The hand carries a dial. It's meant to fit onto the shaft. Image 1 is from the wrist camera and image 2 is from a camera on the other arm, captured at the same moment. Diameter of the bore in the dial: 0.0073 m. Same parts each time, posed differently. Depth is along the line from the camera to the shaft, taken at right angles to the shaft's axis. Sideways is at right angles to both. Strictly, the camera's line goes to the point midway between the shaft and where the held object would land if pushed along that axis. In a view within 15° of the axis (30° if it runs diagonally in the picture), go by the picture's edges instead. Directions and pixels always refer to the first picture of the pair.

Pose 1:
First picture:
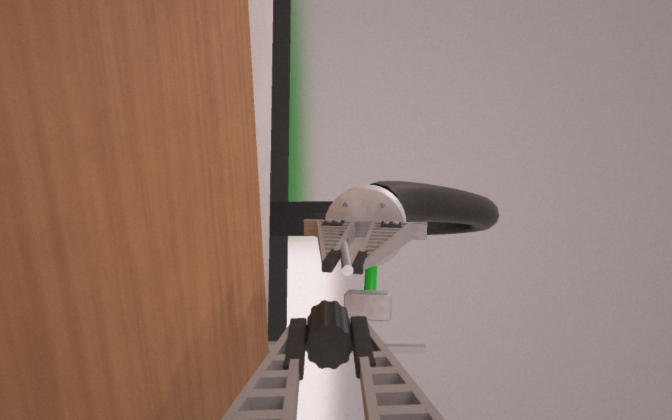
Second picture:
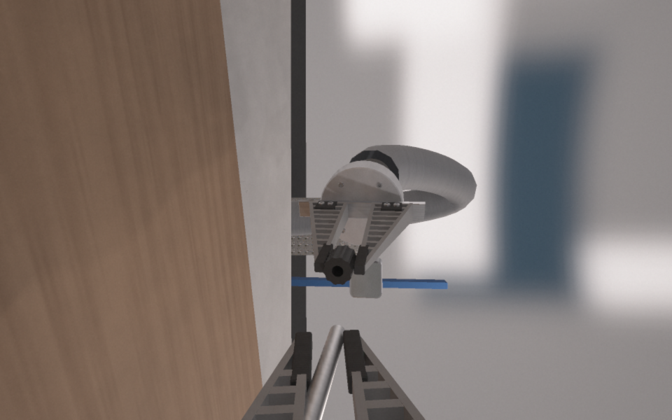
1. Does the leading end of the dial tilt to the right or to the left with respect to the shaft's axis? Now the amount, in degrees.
0°

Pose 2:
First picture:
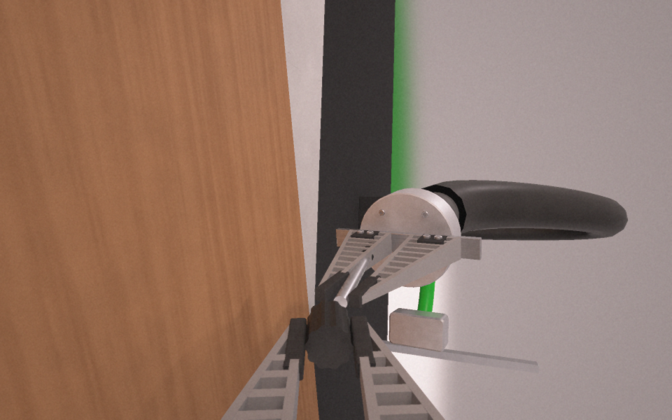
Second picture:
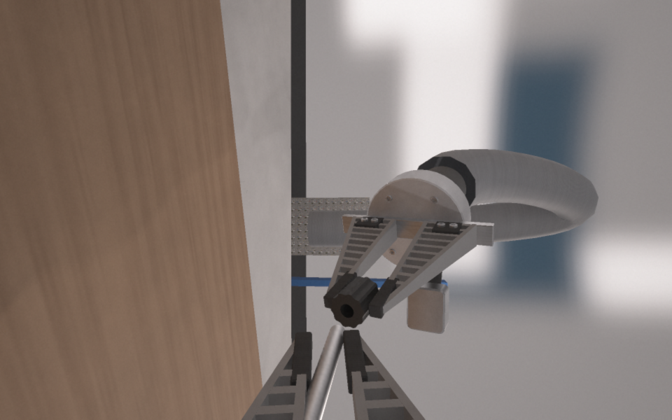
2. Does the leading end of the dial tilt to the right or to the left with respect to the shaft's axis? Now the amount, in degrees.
14° left

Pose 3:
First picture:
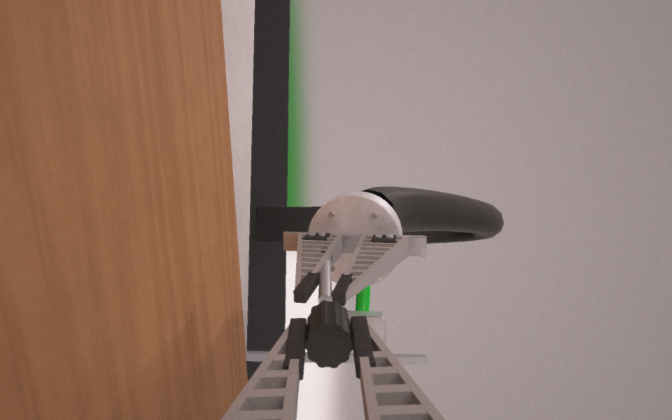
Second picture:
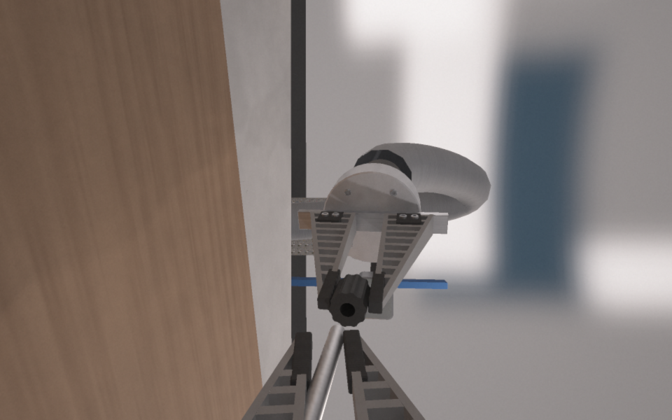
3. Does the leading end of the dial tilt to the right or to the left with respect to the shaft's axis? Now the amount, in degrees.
0°

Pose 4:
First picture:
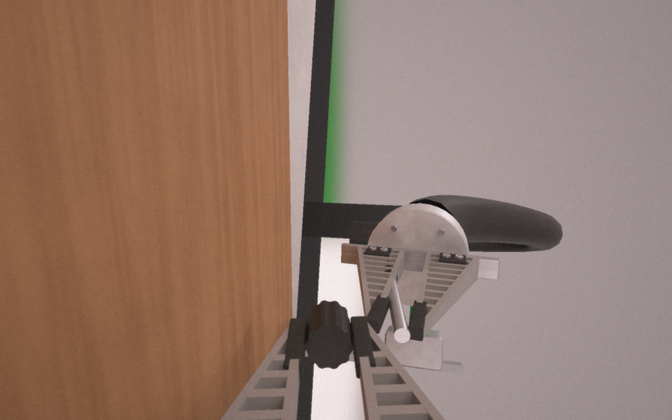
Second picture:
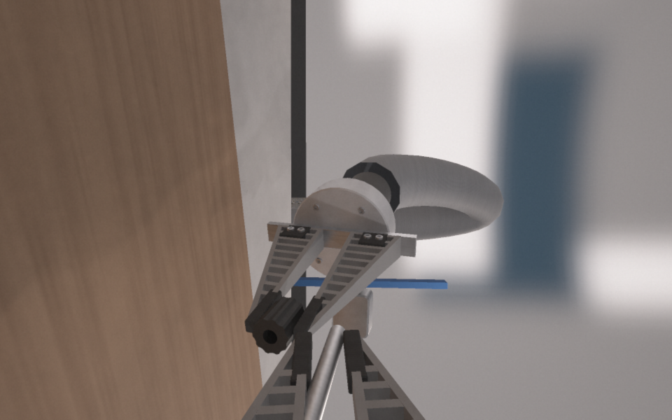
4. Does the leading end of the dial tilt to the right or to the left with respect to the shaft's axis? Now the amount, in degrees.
6° left

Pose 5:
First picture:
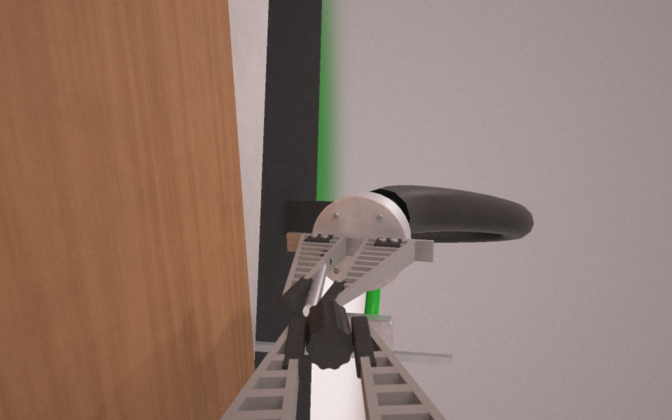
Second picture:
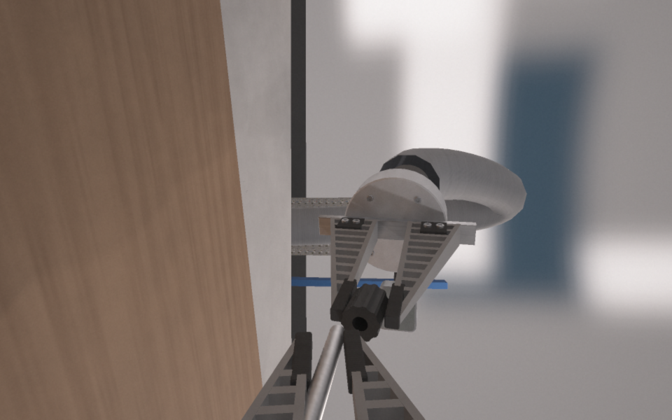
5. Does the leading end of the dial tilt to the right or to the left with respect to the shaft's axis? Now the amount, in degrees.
8° left
